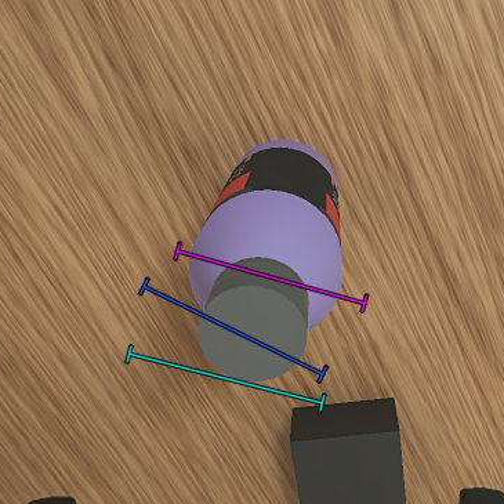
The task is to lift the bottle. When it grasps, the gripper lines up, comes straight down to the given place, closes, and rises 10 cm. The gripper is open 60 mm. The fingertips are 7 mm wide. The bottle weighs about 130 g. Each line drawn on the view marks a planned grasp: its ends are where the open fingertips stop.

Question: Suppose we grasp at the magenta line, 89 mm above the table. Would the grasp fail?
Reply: No.
